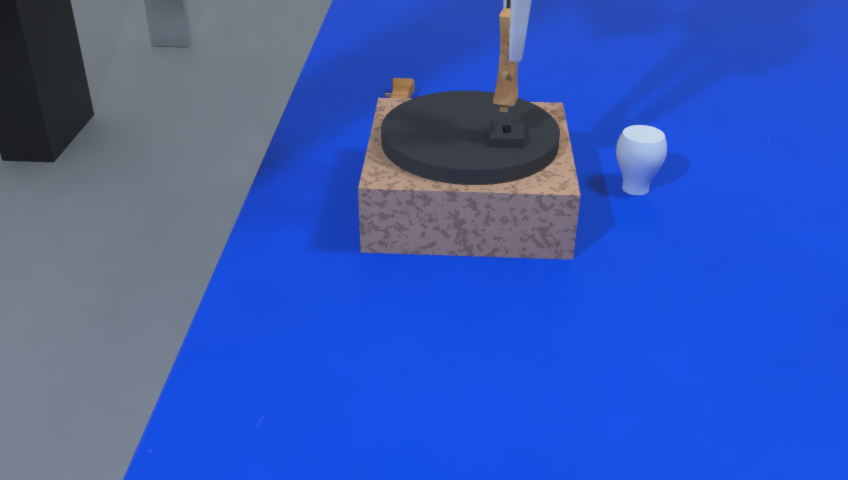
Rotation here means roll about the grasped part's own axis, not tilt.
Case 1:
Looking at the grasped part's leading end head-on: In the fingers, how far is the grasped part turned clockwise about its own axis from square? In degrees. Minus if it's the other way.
-16
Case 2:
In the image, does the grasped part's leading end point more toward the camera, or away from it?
away
